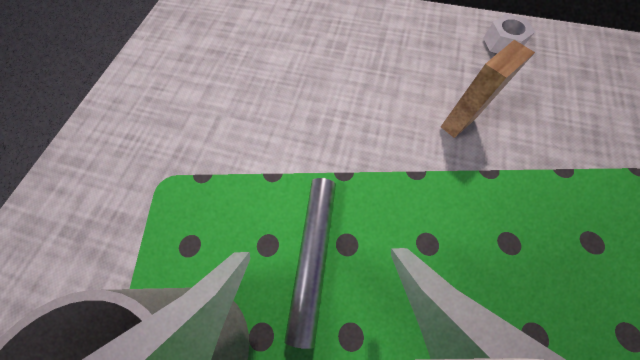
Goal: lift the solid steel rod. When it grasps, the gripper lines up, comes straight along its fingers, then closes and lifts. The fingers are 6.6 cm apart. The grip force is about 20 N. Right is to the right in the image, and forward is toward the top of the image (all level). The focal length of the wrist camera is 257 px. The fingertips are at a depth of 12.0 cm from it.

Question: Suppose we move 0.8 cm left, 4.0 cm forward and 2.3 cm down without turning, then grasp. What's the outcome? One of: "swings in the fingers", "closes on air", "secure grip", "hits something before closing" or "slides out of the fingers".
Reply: closes on air

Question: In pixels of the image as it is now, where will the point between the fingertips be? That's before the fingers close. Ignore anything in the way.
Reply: (308, 189)

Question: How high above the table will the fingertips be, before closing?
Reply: 4.1 cm
